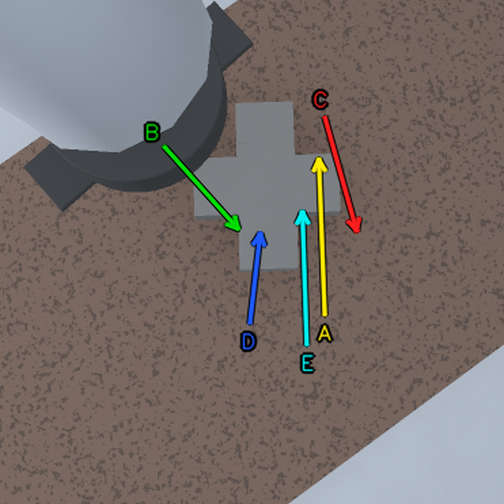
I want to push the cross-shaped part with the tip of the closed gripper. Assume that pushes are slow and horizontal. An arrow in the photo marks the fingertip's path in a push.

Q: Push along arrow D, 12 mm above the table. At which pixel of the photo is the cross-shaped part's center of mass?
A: (266, 187)

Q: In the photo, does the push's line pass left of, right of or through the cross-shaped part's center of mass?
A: Through it

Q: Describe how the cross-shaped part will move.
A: It slides along with almost no turn.
